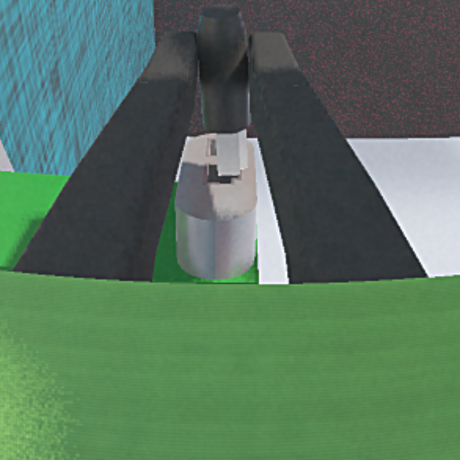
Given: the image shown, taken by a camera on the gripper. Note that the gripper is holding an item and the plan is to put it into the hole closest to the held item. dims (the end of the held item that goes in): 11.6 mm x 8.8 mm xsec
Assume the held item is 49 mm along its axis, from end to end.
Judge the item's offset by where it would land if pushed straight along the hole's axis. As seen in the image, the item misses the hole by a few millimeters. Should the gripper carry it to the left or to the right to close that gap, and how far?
To the left, 3.0 mm
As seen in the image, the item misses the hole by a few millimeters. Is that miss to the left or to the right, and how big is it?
To the right, 3.0 mm
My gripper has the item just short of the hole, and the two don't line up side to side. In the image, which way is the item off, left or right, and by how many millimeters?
Right, 3.0 mm
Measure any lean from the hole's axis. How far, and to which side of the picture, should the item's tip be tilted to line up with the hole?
4° to the left
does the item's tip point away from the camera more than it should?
yes
